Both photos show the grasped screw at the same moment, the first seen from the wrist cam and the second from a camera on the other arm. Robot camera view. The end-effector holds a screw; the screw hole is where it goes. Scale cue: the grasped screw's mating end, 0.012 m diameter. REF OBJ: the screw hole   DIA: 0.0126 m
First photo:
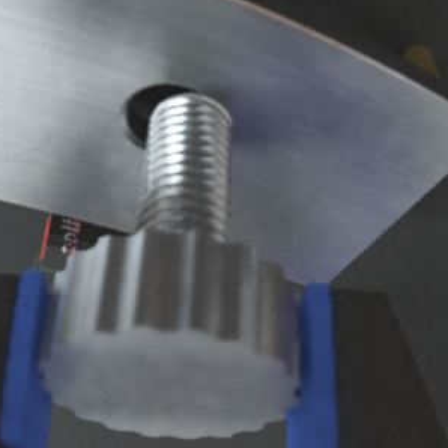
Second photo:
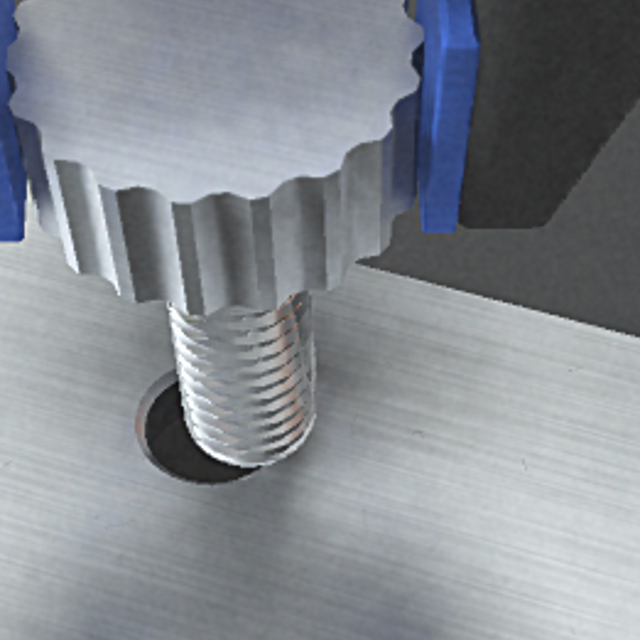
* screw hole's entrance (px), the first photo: (167, 120)
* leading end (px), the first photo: (191, 122)
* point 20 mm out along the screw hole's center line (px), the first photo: (161, 222)
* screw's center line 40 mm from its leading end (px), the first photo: (170, 369)
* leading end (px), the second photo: (251, 415)
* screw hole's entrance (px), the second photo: (213, 420)
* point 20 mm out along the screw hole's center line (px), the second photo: (203, 269)
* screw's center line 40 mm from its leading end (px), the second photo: (216, 78)
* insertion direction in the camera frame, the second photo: [-0.03, 0.57, 0.82]
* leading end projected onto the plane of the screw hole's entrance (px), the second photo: (251, 417)
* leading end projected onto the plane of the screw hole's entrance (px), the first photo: (191, 120)

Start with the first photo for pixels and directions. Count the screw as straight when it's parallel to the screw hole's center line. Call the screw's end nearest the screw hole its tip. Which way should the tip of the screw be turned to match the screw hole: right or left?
Left

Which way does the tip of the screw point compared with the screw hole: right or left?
Right

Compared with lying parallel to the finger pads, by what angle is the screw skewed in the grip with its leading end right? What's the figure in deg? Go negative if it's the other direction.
+2

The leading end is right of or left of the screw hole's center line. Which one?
right

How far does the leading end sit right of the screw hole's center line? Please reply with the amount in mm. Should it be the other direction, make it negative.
+3.4

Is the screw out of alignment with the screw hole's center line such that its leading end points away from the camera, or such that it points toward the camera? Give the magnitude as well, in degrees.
toward, 2°
